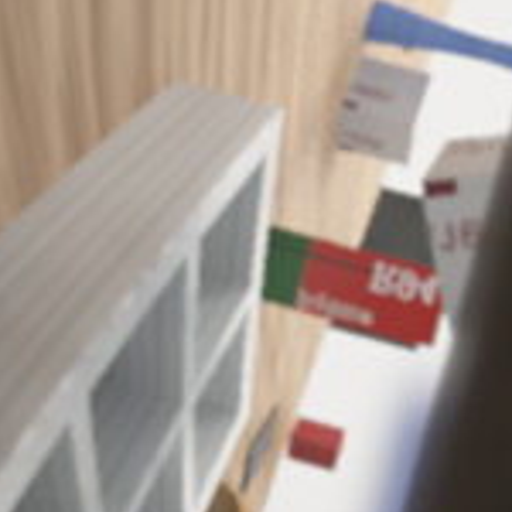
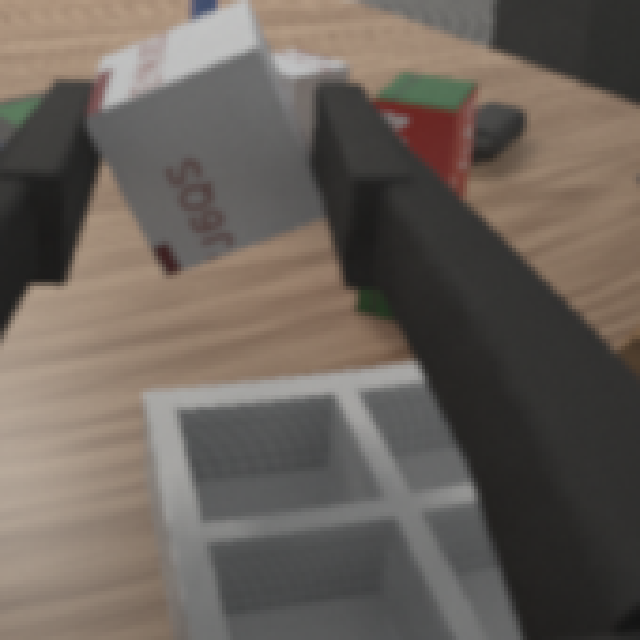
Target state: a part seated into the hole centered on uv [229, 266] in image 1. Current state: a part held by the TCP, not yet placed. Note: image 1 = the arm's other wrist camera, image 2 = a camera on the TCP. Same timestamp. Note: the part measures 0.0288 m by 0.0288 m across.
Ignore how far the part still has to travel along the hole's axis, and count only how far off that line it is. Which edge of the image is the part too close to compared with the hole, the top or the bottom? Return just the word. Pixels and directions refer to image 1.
top
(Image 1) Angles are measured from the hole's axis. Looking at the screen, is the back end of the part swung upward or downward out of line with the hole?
upward
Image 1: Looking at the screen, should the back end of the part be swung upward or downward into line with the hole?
downward
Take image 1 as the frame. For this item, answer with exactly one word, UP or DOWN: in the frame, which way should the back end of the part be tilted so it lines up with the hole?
DOWN
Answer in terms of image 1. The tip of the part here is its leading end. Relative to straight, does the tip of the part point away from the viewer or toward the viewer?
away
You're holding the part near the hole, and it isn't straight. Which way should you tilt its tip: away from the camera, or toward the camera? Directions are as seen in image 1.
toward
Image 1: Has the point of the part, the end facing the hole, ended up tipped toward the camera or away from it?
Away from it
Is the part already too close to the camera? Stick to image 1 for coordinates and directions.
No
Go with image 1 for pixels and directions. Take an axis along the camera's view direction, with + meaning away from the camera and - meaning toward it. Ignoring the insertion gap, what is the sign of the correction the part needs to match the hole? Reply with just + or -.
-
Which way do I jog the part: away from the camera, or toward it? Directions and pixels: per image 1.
toward
